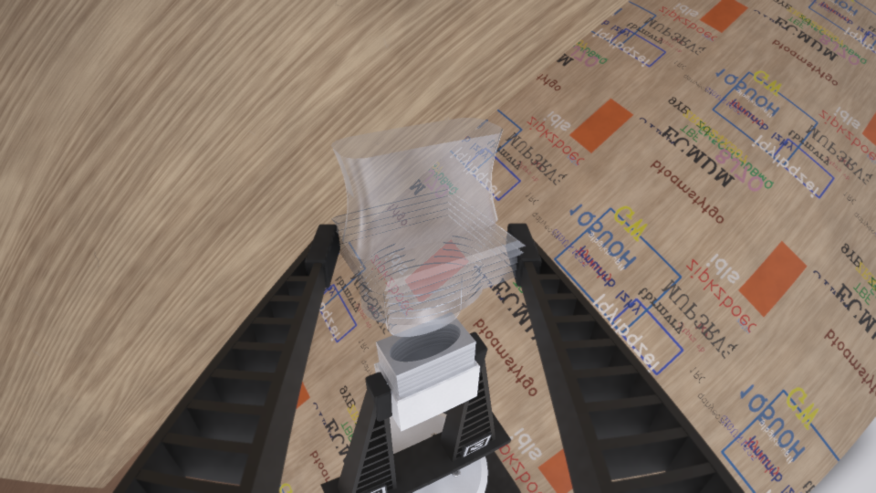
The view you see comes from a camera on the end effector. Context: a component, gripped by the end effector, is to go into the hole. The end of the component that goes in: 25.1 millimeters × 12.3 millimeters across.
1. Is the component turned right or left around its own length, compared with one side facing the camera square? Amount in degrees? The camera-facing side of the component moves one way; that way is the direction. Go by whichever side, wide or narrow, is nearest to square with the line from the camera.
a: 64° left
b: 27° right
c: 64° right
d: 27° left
b

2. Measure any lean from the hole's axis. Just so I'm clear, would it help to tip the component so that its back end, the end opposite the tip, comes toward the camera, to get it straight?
Yes

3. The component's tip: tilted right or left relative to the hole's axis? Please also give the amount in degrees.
0°

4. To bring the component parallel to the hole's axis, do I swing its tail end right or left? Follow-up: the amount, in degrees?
0°

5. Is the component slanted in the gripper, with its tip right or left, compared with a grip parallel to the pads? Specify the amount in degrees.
right, 1°

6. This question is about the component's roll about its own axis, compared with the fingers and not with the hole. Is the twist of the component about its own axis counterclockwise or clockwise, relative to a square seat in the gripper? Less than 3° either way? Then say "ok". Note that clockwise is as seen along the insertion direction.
counterclockwise
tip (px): [425, 320]
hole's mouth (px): [425, 342]
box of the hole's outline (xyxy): [389, 323, 460, 361]
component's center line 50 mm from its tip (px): [421, 168]
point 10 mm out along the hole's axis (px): [424, 321]
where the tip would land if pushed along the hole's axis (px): [425, 342]
